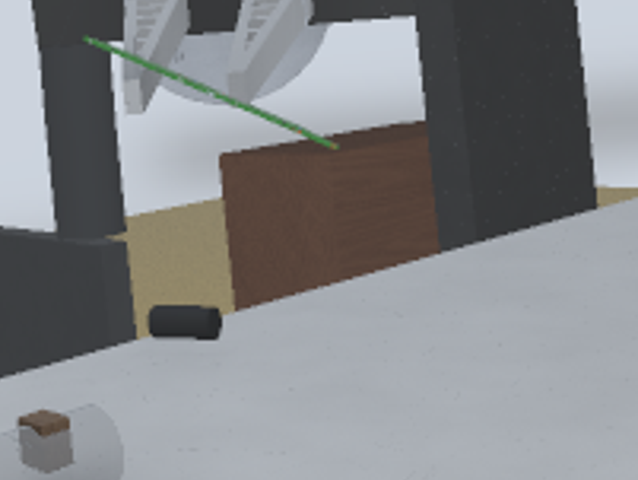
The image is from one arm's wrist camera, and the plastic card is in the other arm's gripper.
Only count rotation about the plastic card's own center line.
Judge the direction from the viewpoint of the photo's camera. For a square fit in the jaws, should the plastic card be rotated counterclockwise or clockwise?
Counterclockwise
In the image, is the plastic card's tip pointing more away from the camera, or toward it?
Toward
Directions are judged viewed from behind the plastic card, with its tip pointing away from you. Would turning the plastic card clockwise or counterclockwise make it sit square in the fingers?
Clockwise
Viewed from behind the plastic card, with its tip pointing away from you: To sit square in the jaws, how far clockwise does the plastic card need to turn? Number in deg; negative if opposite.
27.8
